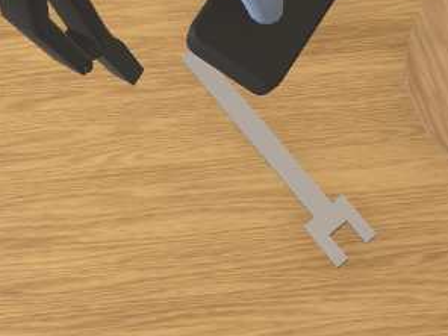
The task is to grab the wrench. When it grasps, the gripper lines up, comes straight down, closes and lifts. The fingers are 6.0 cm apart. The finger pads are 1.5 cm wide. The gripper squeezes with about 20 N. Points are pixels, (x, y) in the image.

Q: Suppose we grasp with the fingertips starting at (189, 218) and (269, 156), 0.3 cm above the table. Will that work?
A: No.
